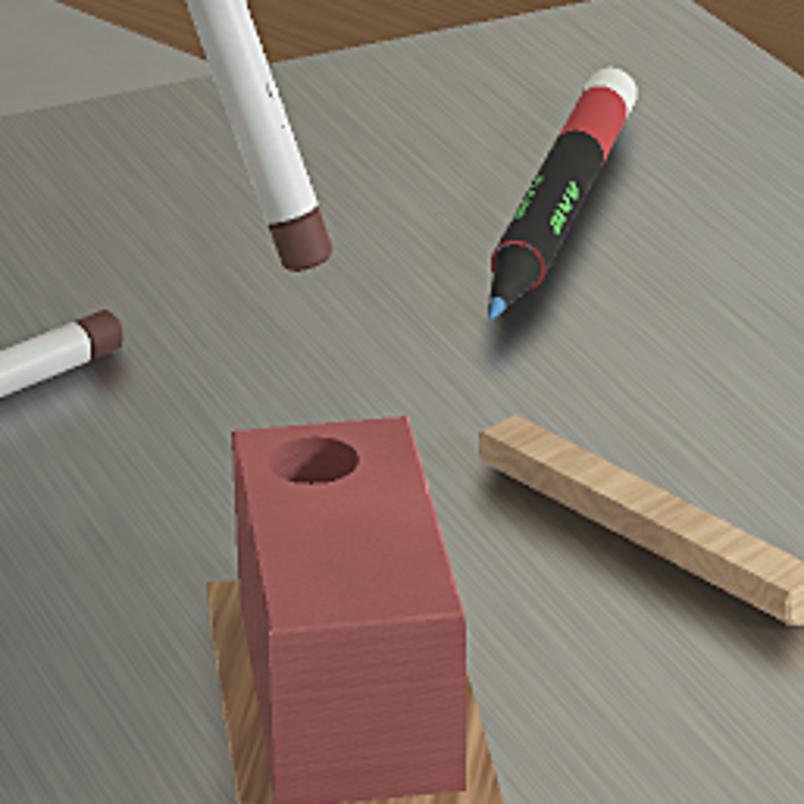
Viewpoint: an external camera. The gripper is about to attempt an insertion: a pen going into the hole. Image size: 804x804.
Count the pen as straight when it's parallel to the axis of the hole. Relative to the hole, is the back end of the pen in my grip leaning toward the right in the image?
No
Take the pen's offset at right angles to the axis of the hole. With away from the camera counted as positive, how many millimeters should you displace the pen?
2 mm
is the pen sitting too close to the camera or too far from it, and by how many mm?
too close to the camera, 2 mm
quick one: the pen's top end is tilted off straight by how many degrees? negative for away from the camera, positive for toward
-11.5°
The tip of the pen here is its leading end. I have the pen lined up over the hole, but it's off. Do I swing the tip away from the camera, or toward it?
Away from the camera.
